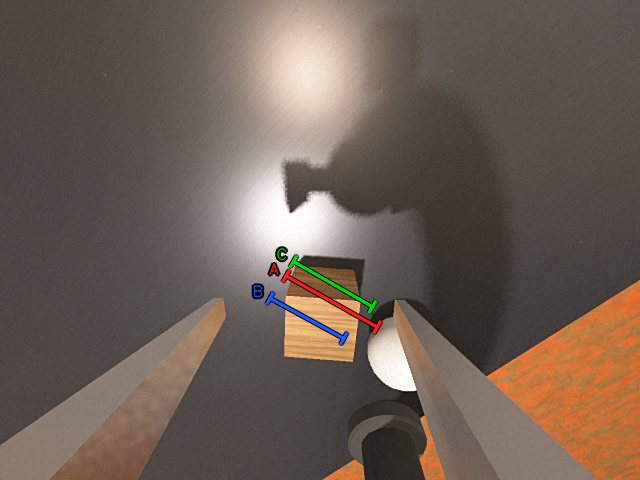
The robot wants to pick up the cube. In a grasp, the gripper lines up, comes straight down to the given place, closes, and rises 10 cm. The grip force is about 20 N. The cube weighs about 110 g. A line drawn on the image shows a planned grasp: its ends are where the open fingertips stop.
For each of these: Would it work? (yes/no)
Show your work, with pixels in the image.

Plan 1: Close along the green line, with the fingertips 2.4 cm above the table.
Open fingertips: (293, 261) and (372, 306)
Way in: clear.
The fingers overlap it by 3.3 cm from their tips.
They meet a corner or a slope.
That's too steep for friction to hold.
Answer: no
